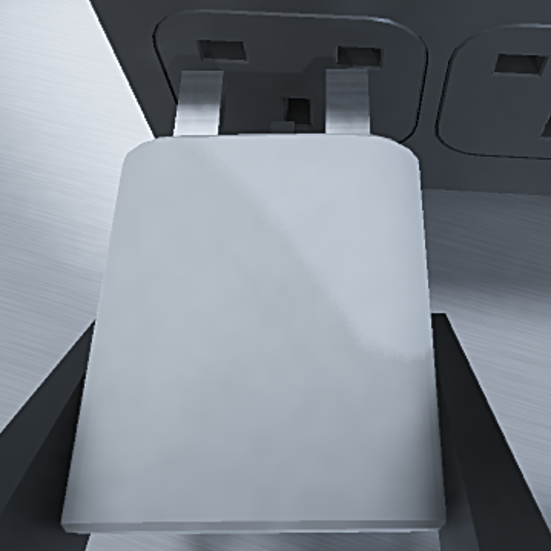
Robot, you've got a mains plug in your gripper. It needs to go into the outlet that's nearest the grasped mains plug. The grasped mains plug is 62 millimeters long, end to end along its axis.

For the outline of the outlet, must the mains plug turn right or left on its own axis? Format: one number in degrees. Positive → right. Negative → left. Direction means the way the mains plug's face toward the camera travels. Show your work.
Across its tip, its midline runs from (196, 109) to (365, 107)
Matched to the outlet, that would run from (196, 109) to (365, 107)
So it's rolled about 0°
So: 0
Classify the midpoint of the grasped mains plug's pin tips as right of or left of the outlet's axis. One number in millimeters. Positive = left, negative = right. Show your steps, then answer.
Tip at (281, 108), outlet at (294, 89)
Gap along the axis ≈ 5.2 mm
Pushed straight in, it lands at (284, 83)
Its miss has a component of 10.1 px left
Scale that way ≈ 5.82 px/mm
Offset = 10.1 / 5.82 = 1.7 mm
So: 1.7
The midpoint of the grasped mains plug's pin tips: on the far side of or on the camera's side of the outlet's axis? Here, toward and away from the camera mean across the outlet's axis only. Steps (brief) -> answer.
Tip at (281, 108), outlet at (294, 89)
Gap along the axis ≈ 5.2 mm
Pushed straight in, it lands at (284, 83)
Its miss has a component of 4.8 px towards the camera
Scale that way ≈ 3.33 px/mm
Offset = 4.8 / 3.33 = 1.4 mm
So: Camera's side
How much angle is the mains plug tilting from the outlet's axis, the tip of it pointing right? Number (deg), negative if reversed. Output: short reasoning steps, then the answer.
Tip at (281, 108)
50 mm back along its center line: (268, 428)
If it were straight, that would be at (239, 427)
The difference has a component of 29.3 px right
At about 7.67 px/mm, that's 29.3 / 7.67 = 3.8 mm
Its back end leans asin(3.8 / 50) = 4° that way, so its tip points left
So: -4
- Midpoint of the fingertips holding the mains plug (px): (274, 352)
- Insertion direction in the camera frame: [0.07, -0.86, 0.50]
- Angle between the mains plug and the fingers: 36 degrees
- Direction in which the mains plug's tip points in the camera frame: [-0.01, -0.87, 0.50]
